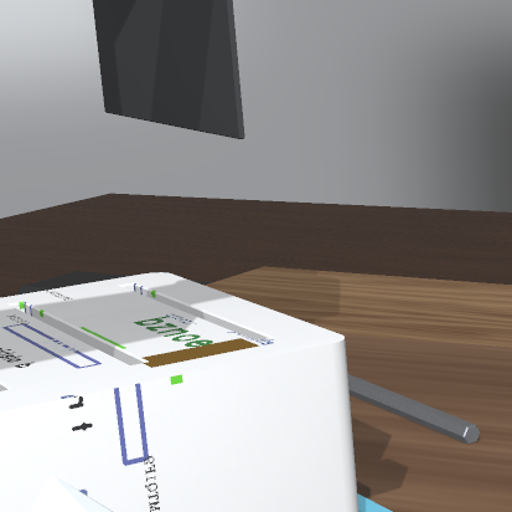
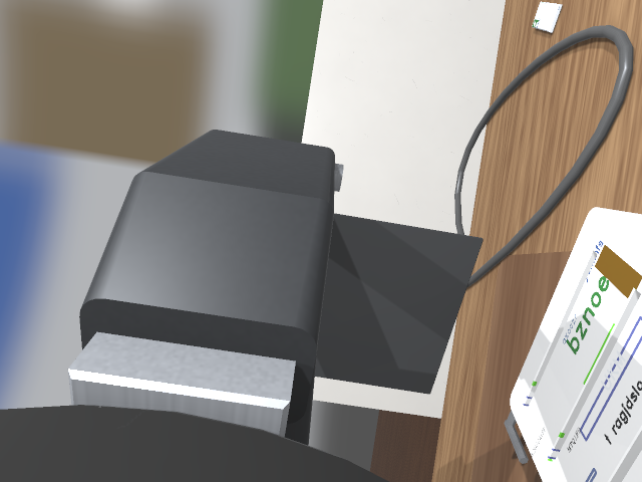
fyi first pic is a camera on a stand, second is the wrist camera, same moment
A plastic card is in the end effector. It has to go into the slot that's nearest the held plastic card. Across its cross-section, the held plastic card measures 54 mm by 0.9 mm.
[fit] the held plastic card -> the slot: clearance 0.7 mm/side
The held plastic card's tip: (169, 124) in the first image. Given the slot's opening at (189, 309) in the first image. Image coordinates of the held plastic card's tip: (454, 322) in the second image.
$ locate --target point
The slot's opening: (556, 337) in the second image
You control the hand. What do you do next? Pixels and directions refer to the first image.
It's lined up and straight, so guide it straight in.
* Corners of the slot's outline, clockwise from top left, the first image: (120, 285), (133, 283), (271, 337), (257, 339)
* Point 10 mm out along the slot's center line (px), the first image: (183, 248)
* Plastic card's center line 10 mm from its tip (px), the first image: (162, 60)
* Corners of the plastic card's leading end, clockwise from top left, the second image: (481, 242), (482, 244), (431, 391), (431, 389)
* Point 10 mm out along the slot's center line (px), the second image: (522, 332)
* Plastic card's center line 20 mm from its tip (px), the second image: (386, 311)
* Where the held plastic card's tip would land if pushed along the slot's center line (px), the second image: (556, 337)
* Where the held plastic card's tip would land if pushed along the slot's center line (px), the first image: (188, 309)
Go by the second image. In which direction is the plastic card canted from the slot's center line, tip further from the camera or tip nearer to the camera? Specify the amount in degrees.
0°
